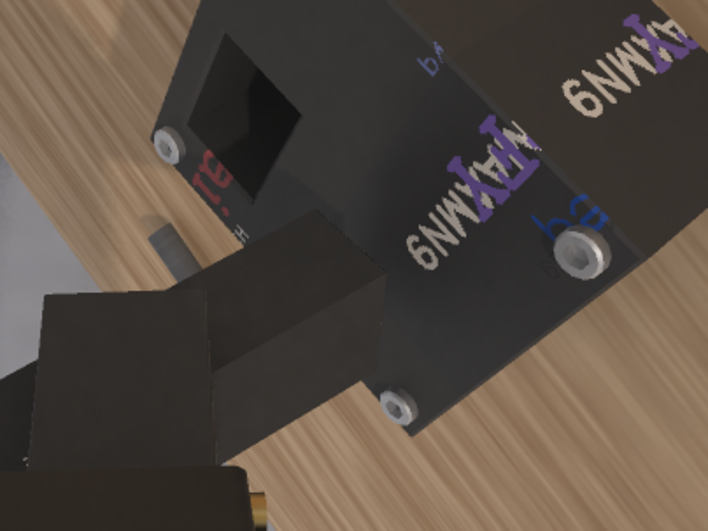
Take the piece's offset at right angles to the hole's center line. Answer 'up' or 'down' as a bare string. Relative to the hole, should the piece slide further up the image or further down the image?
up
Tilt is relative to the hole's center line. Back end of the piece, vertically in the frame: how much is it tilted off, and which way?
4.7°, up
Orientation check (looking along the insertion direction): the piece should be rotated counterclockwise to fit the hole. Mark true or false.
False
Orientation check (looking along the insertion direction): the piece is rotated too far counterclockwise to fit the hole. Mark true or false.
True
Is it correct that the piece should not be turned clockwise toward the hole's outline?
No
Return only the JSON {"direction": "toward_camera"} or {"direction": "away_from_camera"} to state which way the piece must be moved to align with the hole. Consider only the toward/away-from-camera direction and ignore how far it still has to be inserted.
{"direction": "away_from_camera"}
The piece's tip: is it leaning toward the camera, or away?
toward
